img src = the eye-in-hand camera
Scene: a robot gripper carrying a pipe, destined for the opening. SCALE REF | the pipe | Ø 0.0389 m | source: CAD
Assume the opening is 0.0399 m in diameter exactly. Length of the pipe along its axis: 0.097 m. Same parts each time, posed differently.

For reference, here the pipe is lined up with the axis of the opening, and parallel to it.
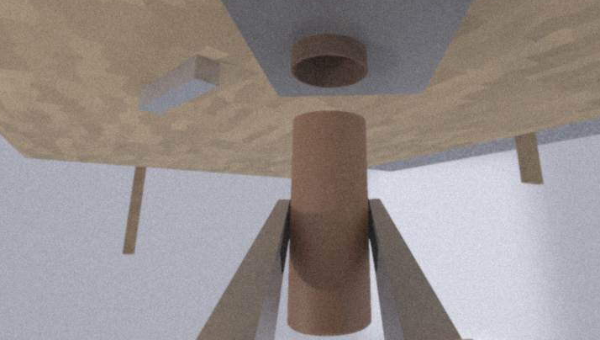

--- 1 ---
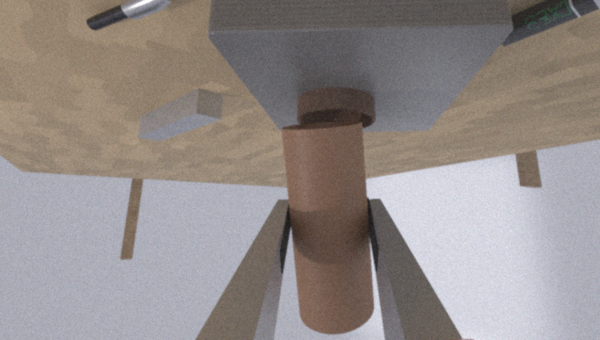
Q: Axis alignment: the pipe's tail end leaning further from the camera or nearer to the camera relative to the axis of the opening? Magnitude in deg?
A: Further, 22°

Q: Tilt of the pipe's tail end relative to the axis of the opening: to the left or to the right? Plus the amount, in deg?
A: Right, 5°
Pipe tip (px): x=322, y=124
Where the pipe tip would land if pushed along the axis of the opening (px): x=322, y=110
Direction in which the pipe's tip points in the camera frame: [-0.07, -0.99, -0.13]

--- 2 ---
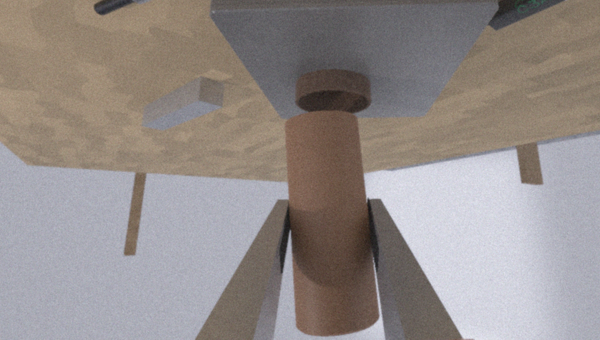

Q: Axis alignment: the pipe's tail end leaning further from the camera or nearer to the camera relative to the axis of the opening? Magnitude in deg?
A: 0°

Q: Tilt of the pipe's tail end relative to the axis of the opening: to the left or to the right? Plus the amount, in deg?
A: Right, 5°
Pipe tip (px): x=321, y=122
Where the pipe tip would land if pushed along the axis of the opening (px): x=321, y=99
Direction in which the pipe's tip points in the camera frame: [-0.10, -0.97, 0.24]

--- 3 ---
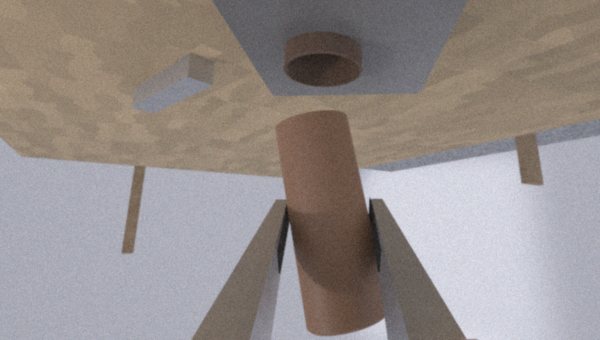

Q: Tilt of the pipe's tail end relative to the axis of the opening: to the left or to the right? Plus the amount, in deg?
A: Right, 11°
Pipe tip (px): x=311, y=123
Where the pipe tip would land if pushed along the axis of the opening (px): x=312, y=74
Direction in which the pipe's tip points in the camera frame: [-0.20, -0.95, 0.24]
